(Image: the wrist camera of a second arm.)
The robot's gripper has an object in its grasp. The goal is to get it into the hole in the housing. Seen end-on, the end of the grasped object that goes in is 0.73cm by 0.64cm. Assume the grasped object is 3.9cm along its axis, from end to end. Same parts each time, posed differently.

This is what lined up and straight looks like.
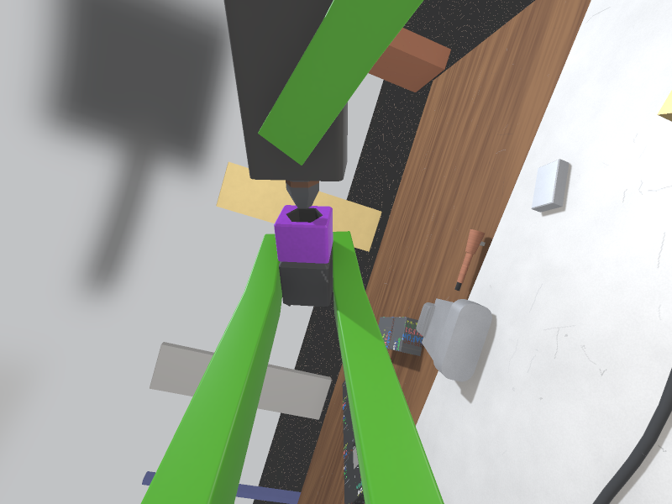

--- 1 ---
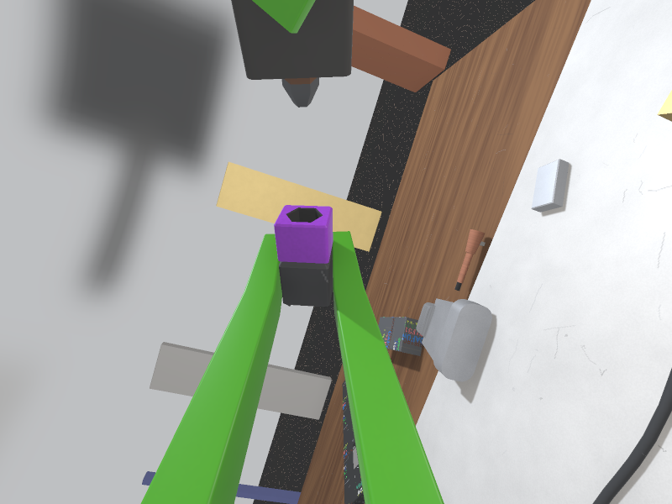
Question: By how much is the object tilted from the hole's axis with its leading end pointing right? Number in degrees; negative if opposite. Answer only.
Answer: 1
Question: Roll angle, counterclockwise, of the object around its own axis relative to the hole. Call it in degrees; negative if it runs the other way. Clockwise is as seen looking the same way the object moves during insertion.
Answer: 10
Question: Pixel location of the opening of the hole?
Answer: (304, 214)

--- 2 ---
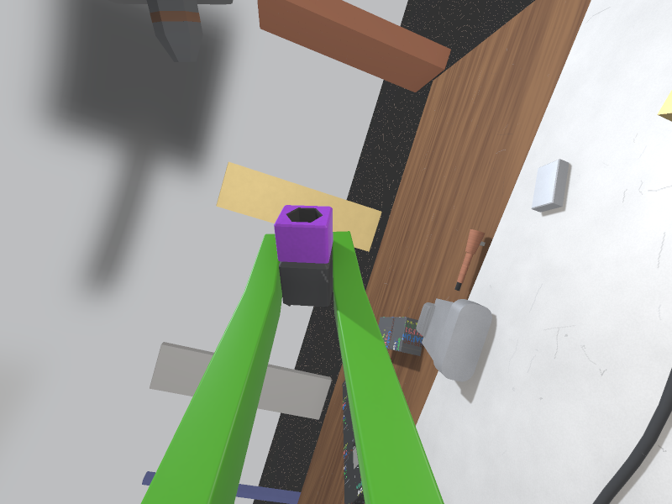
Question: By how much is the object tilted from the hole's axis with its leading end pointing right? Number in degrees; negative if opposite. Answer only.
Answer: 0
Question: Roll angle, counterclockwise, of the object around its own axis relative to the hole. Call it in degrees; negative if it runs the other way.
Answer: 22
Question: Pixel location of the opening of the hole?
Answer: (304, 214)

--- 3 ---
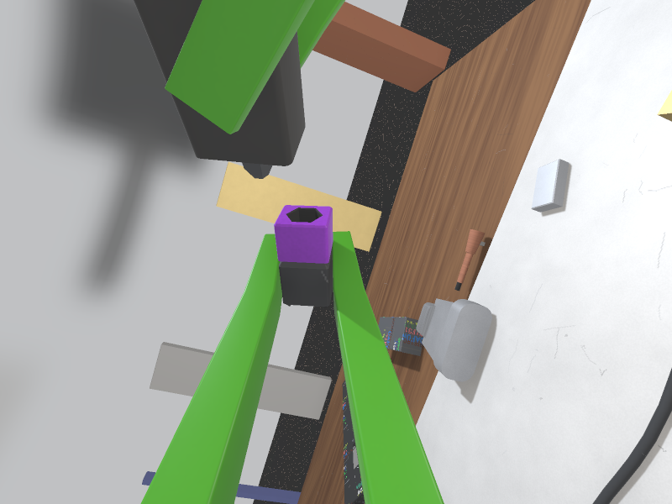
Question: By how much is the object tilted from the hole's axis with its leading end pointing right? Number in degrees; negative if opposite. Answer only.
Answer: 3
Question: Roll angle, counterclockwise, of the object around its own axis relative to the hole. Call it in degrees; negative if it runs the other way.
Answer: -3
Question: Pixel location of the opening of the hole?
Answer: (304, 214)

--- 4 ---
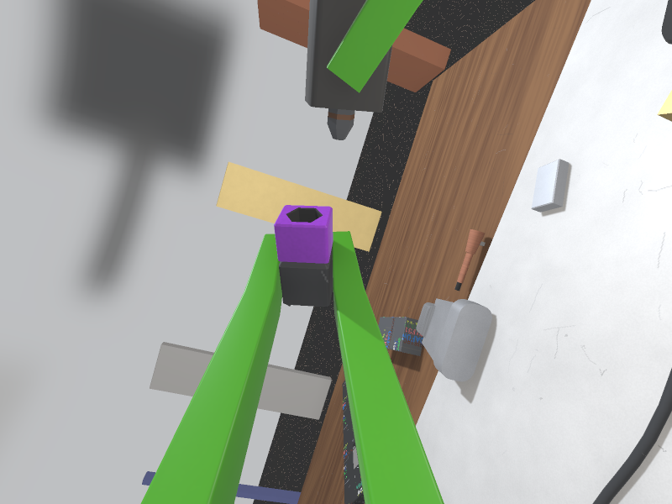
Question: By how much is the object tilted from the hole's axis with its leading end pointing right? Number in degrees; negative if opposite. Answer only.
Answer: -6
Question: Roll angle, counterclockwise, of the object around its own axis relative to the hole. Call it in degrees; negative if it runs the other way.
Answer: 16
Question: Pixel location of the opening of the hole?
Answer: (304, 214)
